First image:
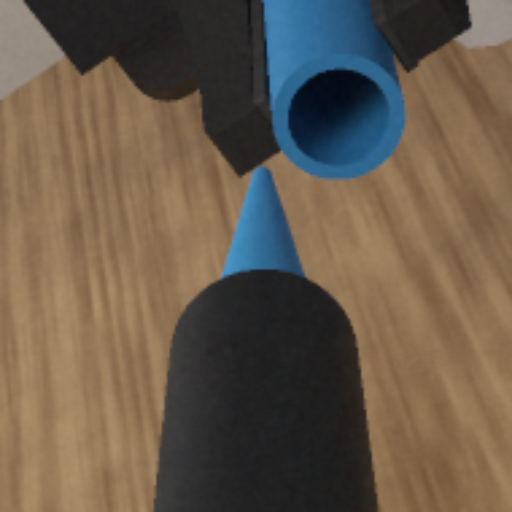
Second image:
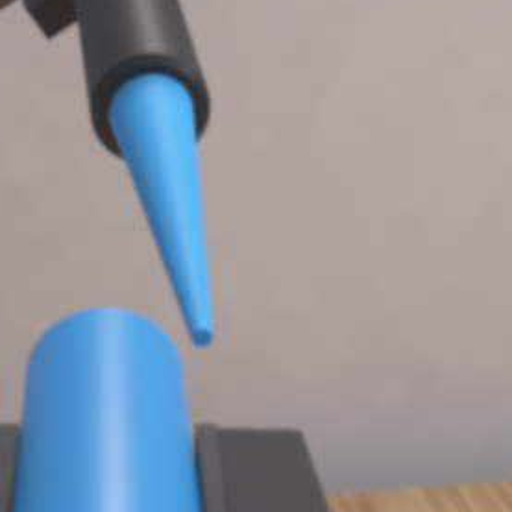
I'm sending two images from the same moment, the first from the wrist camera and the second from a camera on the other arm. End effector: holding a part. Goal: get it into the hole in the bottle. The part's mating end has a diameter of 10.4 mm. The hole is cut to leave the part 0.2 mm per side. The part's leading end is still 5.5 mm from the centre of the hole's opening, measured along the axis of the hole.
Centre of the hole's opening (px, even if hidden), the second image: [104, 378]
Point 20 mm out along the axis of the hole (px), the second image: [102, 286]
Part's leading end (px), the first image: [262, 176]
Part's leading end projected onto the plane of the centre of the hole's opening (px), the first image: [260, 155]
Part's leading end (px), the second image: [202, 338]
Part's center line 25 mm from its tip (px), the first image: [263, 253]
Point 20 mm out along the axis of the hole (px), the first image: [350, 197]
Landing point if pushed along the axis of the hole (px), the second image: [206, 365]
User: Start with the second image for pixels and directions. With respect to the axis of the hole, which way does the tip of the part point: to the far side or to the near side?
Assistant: Far side
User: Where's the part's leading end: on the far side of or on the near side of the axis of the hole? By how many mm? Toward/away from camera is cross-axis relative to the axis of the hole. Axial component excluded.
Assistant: 0.4 mm to the near side
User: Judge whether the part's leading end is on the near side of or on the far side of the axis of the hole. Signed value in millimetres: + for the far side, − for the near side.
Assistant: -0.4
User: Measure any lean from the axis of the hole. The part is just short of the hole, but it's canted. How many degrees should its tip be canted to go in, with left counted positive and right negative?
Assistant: +2.7°
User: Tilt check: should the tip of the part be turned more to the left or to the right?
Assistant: left
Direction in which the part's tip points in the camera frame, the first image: [-0.03, -0.45, 0.89]
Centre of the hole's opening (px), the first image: [338, 118]
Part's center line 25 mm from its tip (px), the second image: [173, 211]
